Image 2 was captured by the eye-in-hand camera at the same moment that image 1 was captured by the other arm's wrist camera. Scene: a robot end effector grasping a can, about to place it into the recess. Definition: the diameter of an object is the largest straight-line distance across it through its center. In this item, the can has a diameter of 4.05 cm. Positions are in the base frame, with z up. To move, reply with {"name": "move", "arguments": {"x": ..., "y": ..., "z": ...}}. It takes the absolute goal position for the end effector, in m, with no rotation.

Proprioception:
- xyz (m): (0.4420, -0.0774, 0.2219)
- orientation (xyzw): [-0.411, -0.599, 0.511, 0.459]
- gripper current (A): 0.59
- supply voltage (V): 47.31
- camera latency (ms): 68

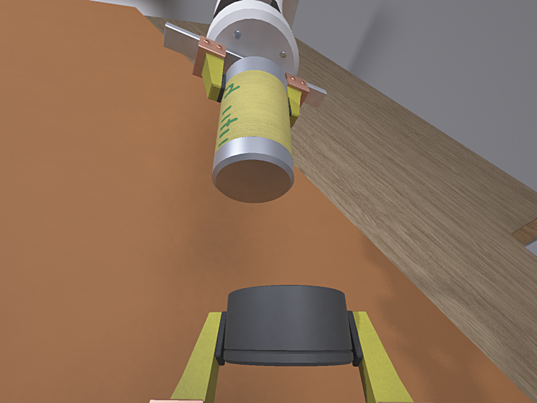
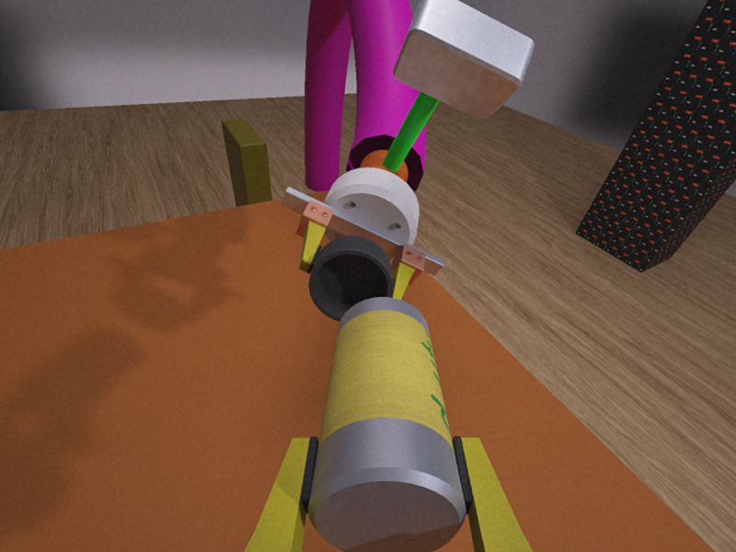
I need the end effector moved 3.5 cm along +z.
{"name": "move", "arguments": {"x": 0.4420, "y": -0.0774, "z": 0.2569}}
